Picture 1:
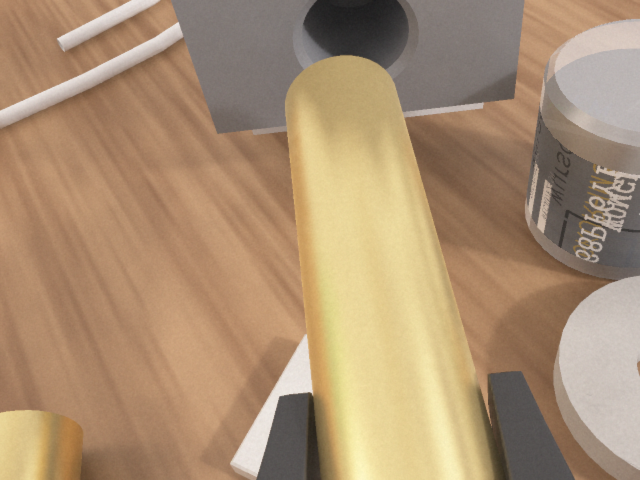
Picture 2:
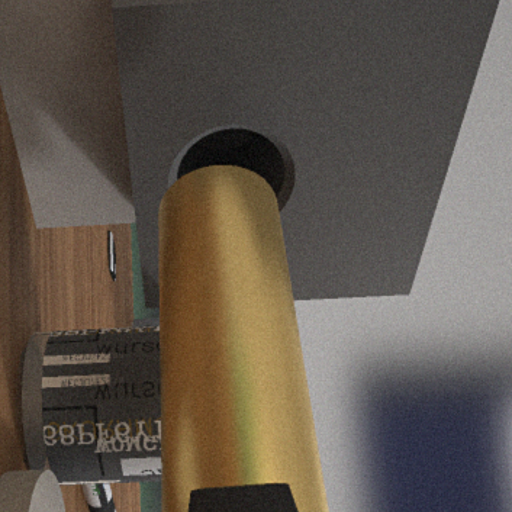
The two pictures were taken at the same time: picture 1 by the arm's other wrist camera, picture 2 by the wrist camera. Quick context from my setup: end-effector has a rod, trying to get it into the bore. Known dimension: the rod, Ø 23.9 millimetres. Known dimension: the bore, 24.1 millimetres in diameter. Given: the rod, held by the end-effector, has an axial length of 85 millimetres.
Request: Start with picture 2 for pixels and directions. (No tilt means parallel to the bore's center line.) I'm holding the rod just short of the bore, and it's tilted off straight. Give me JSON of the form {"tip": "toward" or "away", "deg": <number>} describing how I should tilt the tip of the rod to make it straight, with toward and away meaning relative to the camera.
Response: {"tip": "away", "deg": 5}
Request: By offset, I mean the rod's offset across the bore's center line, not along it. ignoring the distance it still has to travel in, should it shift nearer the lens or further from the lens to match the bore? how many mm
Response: further from the lens, 4.7 mm
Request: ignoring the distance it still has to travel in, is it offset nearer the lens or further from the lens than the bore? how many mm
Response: nearer the lens, 4.7 mm
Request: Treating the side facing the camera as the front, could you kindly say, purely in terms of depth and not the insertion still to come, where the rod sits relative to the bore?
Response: In front of it
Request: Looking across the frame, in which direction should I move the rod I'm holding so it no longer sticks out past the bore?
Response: To the right.
